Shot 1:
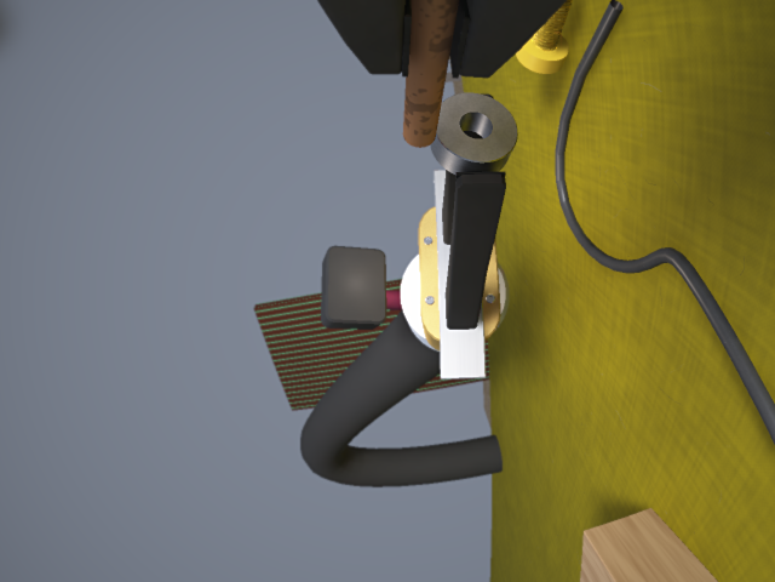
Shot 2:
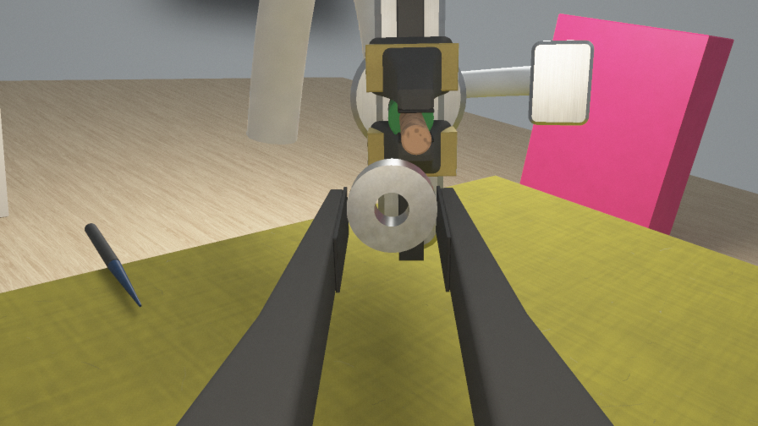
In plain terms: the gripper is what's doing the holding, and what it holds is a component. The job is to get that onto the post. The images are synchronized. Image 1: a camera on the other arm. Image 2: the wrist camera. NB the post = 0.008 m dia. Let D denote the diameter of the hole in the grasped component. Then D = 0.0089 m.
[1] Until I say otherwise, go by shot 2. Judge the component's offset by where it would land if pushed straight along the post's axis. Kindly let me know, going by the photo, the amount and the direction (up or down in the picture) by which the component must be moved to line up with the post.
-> Up, 16 mm
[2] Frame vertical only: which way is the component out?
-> Toward the bottom
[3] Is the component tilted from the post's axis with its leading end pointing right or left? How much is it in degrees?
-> 1° right
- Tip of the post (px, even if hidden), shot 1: [419, 135]
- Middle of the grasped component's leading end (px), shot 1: [476, 125]
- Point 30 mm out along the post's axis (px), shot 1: [412, 190]
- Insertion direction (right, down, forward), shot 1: [0.00, -0.24, -0.97]
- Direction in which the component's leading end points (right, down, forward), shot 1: [0.01, -0.23, -0.97]
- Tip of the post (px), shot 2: [416, 140]
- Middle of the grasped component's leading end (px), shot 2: [392, 200]
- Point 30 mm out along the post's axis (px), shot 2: [421, 161]
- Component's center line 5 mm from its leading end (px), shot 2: [392, 205]
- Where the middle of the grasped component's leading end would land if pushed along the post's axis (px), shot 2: [392, 197]
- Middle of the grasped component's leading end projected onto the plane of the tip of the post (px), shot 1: [479, 116]
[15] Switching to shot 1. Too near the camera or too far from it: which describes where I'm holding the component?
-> Too far from it.
